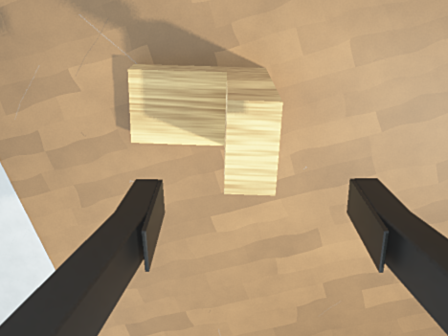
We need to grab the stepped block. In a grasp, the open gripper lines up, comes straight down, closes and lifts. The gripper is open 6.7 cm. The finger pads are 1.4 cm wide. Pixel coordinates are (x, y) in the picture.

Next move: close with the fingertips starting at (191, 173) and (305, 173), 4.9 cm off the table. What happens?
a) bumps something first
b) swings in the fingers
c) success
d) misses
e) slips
c
